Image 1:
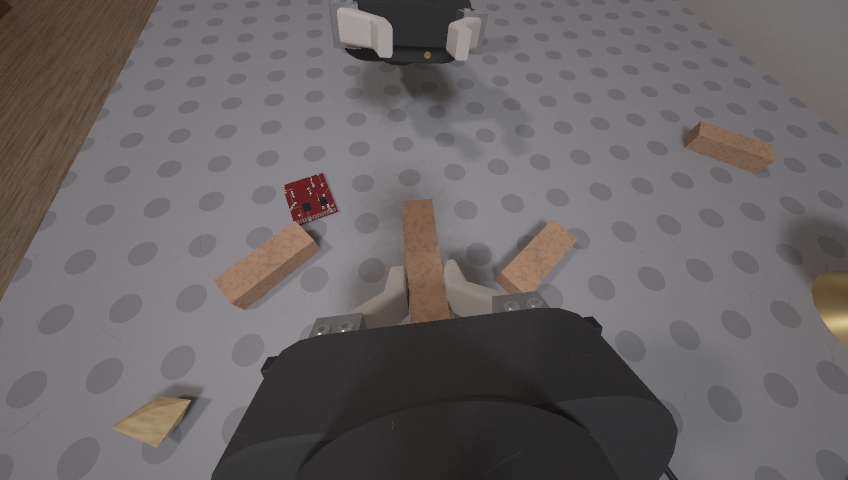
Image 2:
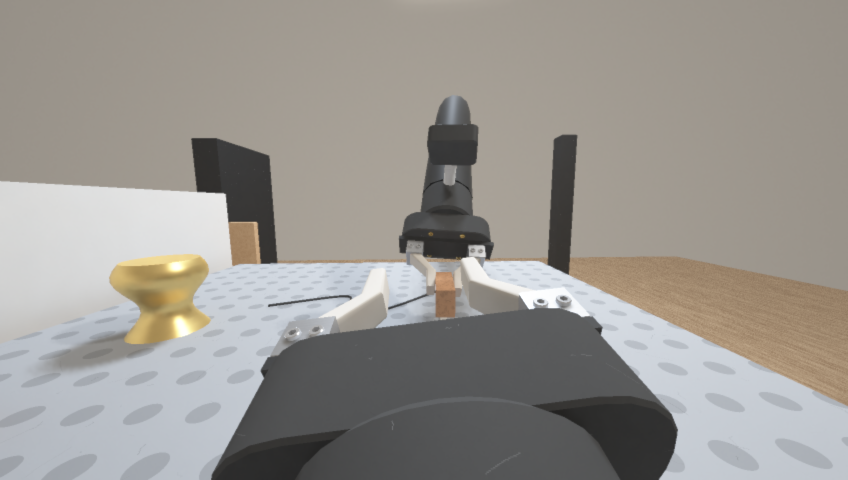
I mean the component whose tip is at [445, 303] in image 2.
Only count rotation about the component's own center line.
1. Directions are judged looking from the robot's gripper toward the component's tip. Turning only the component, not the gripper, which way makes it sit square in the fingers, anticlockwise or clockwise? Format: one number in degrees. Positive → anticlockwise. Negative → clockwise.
4.3
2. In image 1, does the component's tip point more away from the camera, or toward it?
Away
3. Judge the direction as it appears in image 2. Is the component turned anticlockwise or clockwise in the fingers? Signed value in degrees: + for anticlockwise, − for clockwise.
4.3
